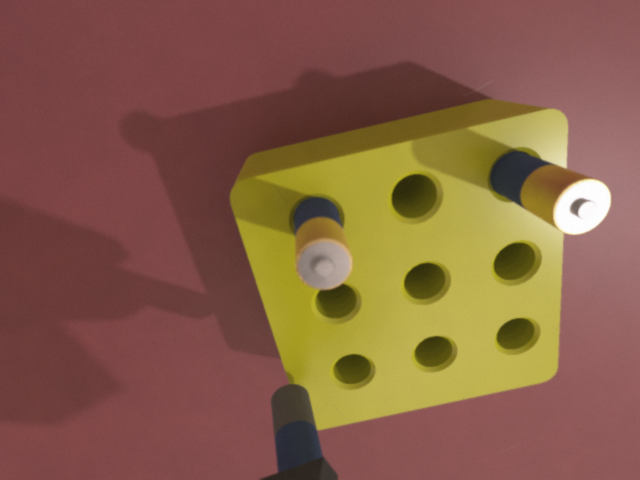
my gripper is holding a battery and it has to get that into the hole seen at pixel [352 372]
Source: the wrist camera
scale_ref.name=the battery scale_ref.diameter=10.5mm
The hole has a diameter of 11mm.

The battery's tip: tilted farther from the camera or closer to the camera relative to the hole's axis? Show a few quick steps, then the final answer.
If it were straight, the battery would be seen about 45° from end-on
It's seen about 43° from end-on
Its tail end leans 45 - 43 = 2° closer to the camera, so its tip points farther from the camera
Answer: Farther

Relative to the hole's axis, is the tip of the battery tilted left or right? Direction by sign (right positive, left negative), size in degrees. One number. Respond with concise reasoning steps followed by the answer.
Tip at (290, 398)
10 mm back along its center line: (294, 427)
If it were straight, that would be at (289, 429)
The difference has a component of 5.0 px right
At about 4.02 px/mm, that's 5.0 / 4.02 = 1.2 mm
Its tail end leans asin(1.2 / 10) = 7° that way, so its tip points left
Answer: -7

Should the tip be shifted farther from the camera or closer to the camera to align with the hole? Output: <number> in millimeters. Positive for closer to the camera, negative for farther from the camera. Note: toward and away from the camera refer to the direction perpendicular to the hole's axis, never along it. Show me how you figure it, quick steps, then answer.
Tip at (290, 398), hole at (352, 372)
Gap along the axis ≈ 4.7 mm
Pushed straight in, it lands at (290, 385)
Its miss has a component of 7.0 px farther from the camera
Scale that way ≈ 2.73 px/mm
Offset = 7.0 / 2.73 = 2.6 mm
Answer: 2.6

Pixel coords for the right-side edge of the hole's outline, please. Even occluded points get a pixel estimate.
(371, 370)

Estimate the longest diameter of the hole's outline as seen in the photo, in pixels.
39 px

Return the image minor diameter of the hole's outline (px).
30 px

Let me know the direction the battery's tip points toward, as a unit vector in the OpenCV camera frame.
[-0.19, -0.35, 0.92]

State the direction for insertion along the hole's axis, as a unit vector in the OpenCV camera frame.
[-0.07, -0.40, 0.91]

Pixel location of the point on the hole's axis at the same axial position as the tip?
(355, 384)
